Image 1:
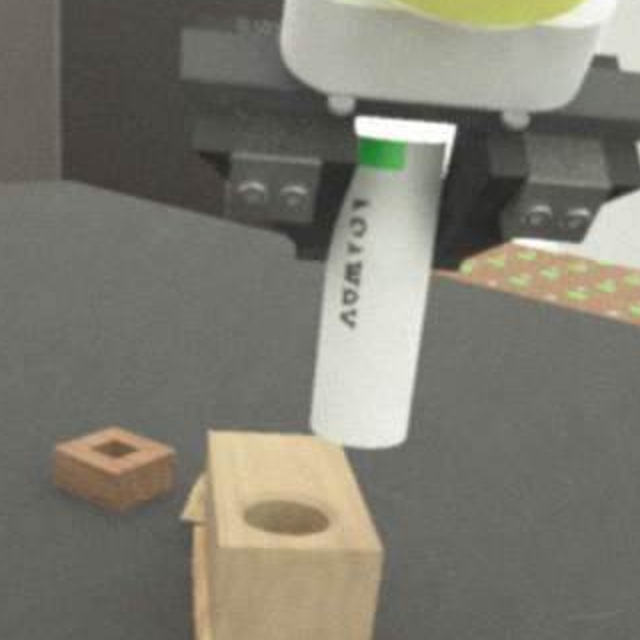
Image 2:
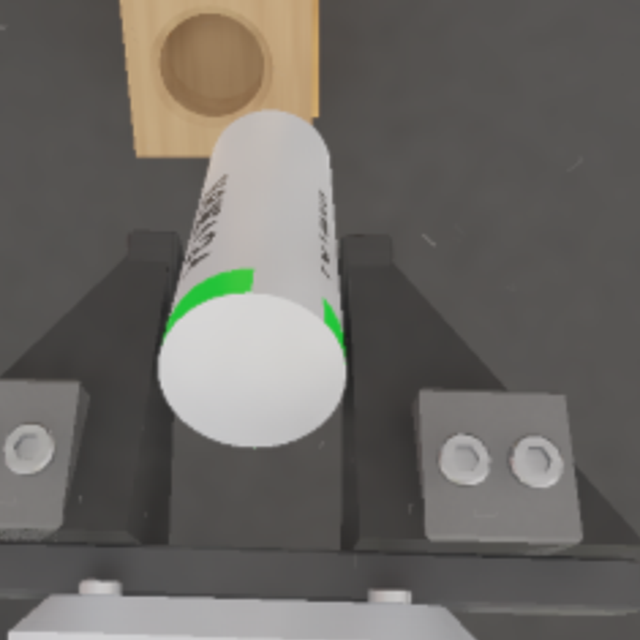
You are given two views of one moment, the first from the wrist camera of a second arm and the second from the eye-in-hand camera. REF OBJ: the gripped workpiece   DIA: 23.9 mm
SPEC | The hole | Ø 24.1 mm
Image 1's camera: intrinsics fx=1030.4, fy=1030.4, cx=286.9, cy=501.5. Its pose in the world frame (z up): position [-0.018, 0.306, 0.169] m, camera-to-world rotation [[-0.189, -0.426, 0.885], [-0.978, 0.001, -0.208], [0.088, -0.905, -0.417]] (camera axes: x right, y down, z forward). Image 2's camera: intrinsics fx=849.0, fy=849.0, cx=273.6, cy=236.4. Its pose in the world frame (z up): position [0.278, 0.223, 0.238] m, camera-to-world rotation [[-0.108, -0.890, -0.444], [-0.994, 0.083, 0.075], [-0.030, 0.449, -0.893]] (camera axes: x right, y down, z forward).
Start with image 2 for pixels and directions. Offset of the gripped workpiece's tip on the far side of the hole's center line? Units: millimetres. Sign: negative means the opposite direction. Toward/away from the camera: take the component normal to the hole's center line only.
8.5
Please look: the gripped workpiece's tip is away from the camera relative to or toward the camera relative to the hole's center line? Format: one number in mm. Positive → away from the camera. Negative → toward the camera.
8.5
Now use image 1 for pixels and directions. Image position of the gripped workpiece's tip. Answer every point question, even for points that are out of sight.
[358, 429]
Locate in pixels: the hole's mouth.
[286, 512]
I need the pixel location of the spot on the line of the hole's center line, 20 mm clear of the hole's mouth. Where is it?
[293, 443]
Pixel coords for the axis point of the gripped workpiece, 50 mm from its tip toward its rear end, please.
[383, 226]
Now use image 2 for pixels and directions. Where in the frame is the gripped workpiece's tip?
[270, 167]
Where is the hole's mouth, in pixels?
[211, 68]
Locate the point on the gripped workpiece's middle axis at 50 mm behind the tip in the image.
[259, 293]
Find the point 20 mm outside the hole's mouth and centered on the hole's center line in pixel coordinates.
[201, 95]
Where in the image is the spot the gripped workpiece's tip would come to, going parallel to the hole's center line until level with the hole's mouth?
[274, 119]
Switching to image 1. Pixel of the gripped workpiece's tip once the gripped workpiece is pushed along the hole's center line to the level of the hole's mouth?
[344, 534]
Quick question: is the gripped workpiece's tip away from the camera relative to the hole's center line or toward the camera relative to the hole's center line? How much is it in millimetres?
toward, 9.5 mm
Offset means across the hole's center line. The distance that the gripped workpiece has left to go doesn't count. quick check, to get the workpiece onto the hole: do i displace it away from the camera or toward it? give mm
away from the camera, 9.5 mm
